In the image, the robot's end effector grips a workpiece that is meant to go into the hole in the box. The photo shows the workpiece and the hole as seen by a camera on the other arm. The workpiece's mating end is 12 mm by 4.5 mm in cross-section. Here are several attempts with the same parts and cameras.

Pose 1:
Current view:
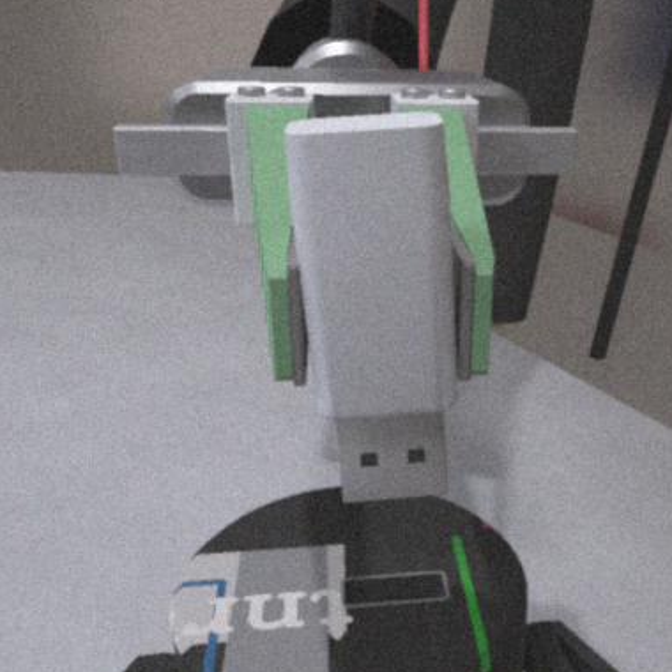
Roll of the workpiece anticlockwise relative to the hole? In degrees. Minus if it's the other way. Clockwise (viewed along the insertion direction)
-3
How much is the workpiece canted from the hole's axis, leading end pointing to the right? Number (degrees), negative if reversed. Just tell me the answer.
3
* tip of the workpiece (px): [395, 488]
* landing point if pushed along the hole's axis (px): [397, 580]

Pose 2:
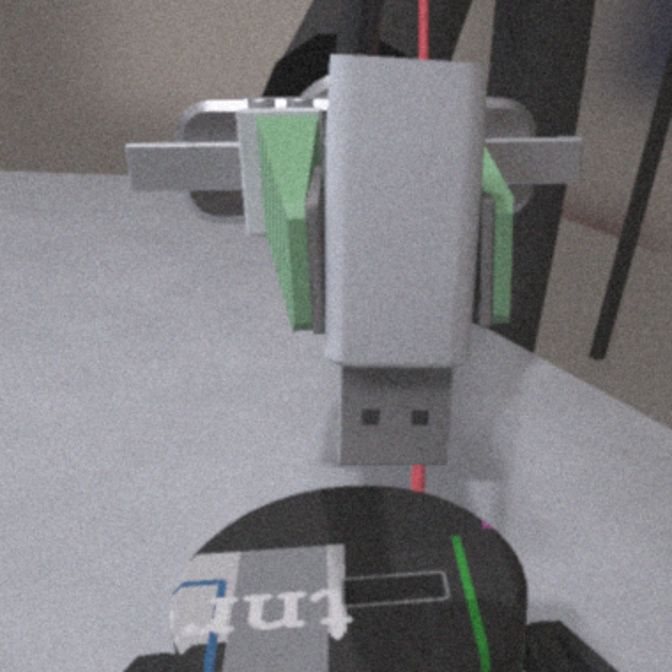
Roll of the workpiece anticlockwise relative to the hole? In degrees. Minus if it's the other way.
-1
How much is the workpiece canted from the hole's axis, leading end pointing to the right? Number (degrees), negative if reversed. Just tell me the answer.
-3
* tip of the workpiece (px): [392, 457]
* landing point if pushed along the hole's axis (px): [394, 589]

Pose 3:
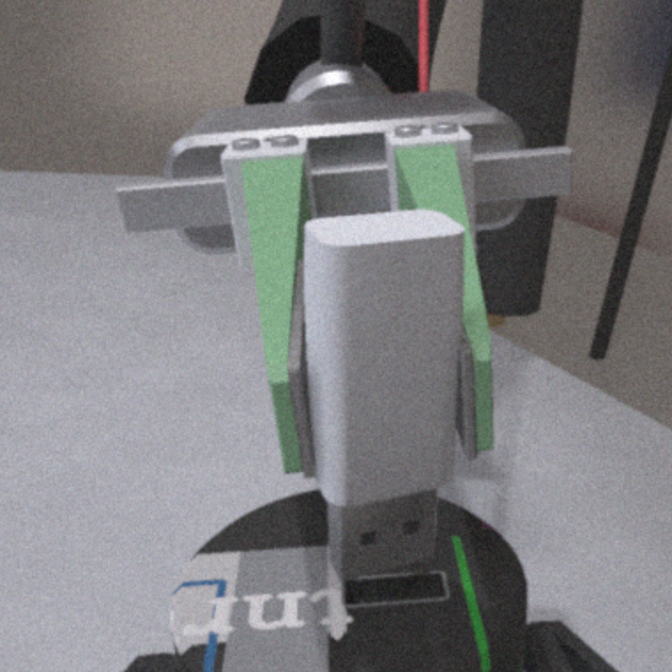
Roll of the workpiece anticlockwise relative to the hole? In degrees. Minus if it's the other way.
17
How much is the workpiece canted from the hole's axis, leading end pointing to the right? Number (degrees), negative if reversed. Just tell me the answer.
-2
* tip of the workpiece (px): [382, 559]
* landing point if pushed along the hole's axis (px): [383, 586]

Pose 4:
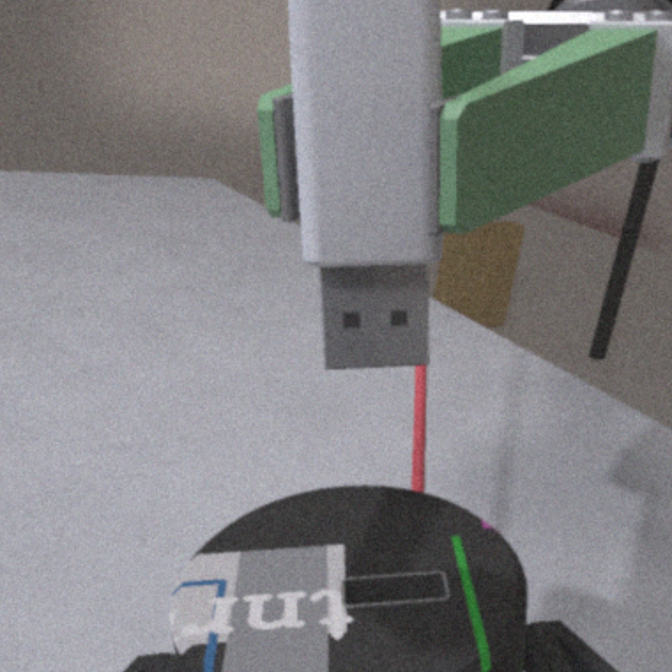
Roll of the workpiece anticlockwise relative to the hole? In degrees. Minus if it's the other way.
1
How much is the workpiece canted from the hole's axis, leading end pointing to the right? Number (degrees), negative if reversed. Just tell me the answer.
0
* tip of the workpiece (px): [375, 362]
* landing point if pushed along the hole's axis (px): [381, 551]

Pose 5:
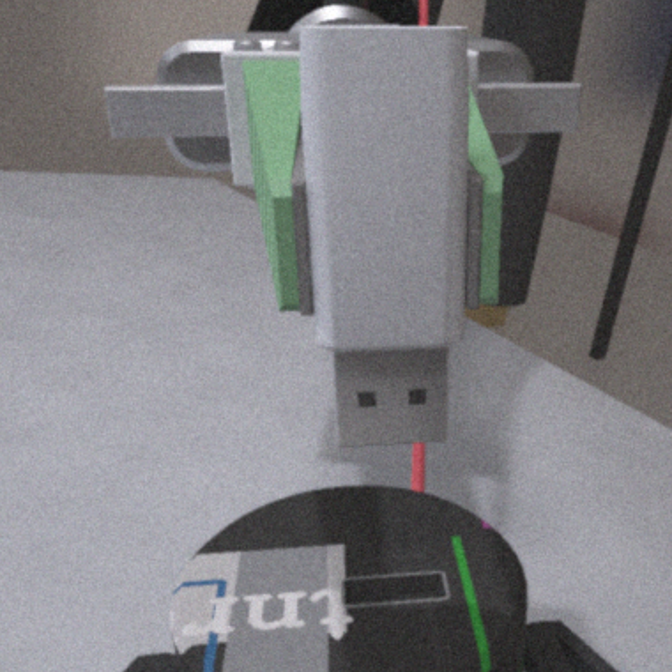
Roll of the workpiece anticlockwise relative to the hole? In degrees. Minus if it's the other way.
0
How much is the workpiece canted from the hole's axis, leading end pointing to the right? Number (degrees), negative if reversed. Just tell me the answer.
0
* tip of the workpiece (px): [391, 435]
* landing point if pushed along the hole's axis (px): [394, 588]

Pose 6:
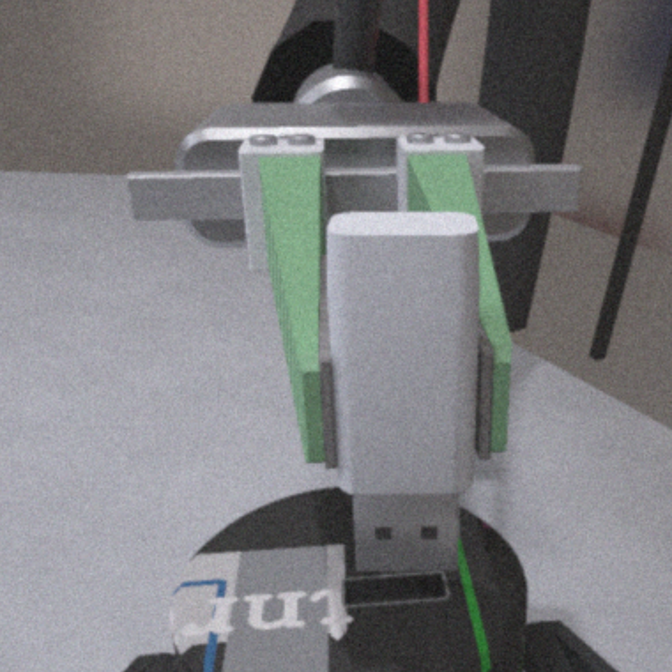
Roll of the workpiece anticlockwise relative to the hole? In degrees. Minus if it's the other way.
-6
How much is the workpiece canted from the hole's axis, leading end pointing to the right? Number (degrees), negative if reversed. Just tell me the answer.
0
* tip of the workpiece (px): [407, 560]
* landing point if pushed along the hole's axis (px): [407, 586]

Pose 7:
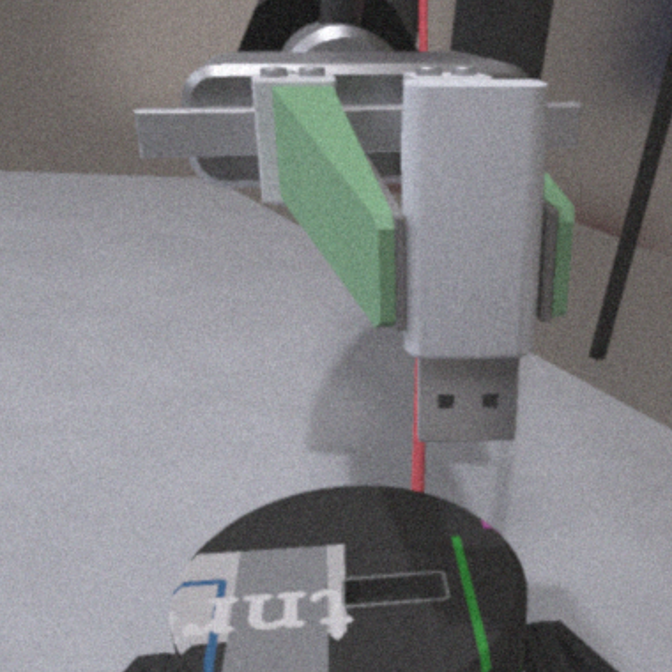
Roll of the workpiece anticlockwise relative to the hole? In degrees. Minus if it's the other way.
-5
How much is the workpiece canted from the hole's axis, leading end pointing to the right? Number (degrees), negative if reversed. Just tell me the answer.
0
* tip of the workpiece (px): [465, 433]
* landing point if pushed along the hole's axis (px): [463, 538]

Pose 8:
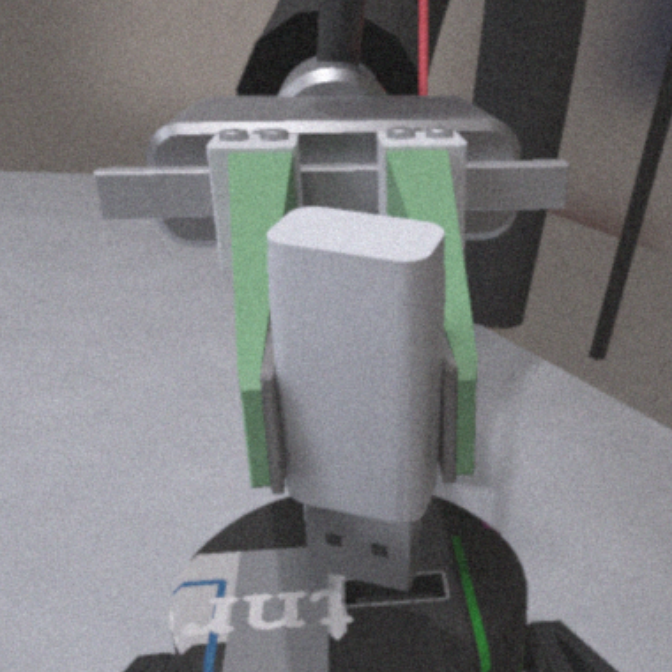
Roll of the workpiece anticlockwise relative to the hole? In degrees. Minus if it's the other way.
-22
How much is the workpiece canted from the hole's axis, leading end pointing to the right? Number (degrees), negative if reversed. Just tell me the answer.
-1
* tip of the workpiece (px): [364, 567]
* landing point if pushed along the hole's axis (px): [366, 608]
